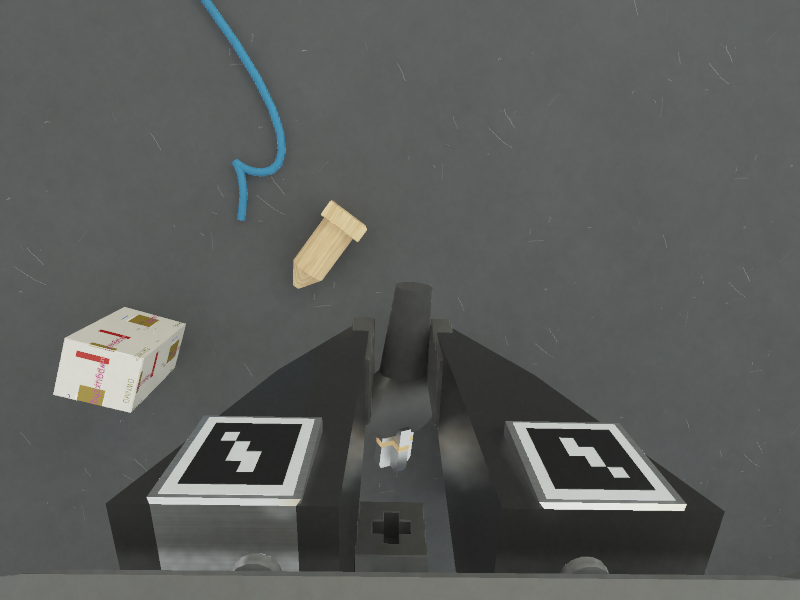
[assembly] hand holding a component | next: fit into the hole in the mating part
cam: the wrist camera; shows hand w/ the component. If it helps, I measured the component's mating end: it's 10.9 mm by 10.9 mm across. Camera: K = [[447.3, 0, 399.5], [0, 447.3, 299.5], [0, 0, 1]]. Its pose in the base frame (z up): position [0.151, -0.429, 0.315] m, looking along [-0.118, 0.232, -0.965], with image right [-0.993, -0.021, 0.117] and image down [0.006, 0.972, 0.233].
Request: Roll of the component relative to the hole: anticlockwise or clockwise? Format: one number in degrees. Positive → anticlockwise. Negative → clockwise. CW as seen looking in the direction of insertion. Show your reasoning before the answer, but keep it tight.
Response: Across its tip, its midline runs from (378, 465) to (404, 458)
Matched to the hole, that would run from (376, 460) to (407, 462)
So it's rolled about 29° anticlockwise
Answer: 29
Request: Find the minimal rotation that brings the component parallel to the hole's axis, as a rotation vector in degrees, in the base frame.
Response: [-2, 0, 5]
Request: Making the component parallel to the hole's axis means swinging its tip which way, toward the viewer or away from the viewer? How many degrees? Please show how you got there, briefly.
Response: Tip at (391, 461)
50 mm back along its center line: (411, 310)
If it were straight, that would be at (396, 311)
The difference has a component of 2.5 px away from the viewer
At about 1.27 px/mm, that's 2.5 / 1.27 = 2.0 mm
Its rear end leans asin(2.0 / 50) = 2° that way, so its tip points toward the viewer
Answer: Away, 2°
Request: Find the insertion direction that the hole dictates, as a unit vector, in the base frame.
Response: [0.00, 0.99, -0.10]
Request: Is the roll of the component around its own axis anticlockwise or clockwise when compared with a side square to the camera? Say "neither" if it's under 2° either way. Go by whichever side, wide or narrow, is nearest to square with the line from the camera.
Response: Anticlockwise
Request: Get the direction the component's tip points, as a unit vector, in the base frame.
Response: [0.08, 0.99, -0.07]
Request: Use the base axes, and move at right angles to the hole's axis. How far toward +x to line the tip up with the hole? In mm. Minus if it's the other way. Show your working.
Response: Move to the right ≈ 0.5 mm, along [-0.99, 0.01, 0.12]
Move away from the viewer ≈ -2.4 mm, along [-0.12, -0.10, -0.99]
x: 0.5 × -0.99 + -2.4 × -0.12 = -0.2 mm
Answer: -0.2
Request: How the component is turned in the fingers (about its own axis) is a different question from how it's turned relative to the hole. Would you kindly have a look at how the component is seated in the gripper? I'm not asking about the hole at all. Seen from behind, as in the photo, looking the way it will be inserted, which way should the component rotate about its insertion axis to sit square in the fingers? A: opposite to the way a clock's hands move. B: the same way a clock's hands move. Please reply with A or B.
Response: B
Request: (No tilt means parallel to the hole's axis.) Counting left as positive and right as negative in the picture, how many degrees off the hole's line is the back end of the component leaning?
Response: -5°
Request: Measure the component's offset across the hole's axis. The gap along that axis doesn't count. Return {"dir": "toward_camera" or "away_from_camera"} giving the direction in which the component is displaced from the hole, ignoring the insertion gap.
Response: {"dir": "away_from_camera"}
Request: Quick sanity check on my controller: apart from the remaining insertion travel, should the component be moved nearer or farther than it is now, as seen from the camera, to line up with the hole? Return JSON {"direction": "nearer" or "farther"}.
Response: {"direction": "nearer"}
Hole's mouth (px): (391, 526)
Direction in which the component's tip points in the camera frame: [-0.11, 0.95, 0.29]
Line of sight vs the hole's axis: 44°
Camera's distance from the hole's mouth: 16.3 cm
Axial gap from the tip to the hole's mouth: 23.6 mm
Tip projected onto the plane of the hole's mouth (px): (390, 520)
